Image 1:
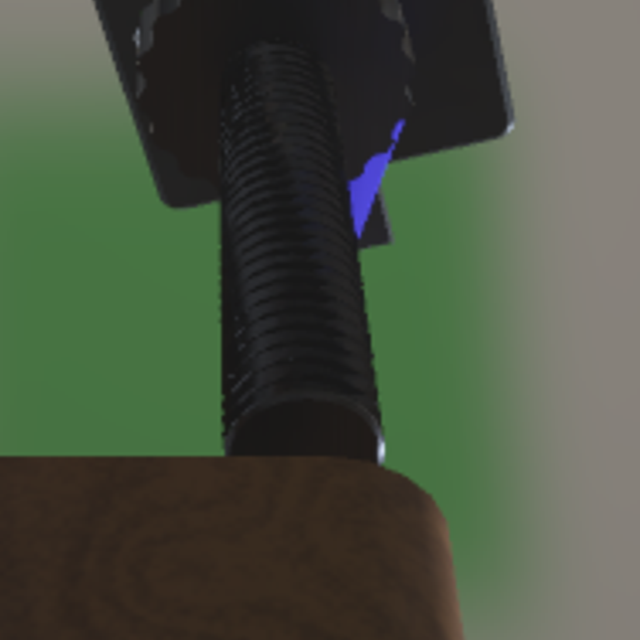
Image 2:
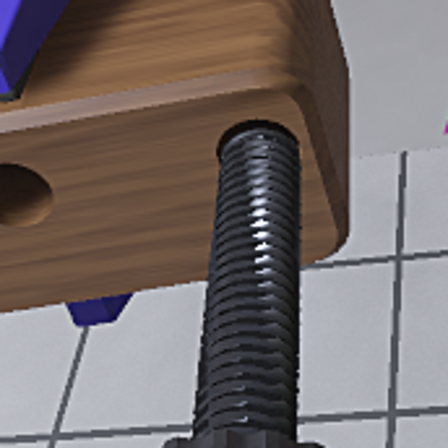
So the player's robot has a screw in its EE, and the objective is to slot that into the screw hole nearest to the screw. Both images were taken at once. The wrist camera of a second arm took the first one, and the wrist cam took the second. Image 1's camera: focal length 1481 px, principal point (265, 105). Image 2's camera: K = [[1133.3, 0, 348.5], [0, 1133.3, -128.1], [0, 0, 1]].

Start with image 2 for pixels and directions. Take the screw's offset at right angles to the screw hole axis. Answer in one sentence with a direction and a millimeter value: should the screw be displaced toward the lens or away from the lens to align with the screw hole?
It should be displaced 5 mm away from the lens.
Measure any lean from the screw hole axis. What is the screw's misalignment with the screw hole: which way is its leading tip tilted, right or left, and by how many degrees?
Left, 2 degrees
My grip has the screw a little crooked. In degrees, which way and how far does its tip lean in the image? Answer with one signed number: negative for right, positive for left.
2°
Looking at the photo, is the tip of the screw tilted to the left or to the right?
To the left.
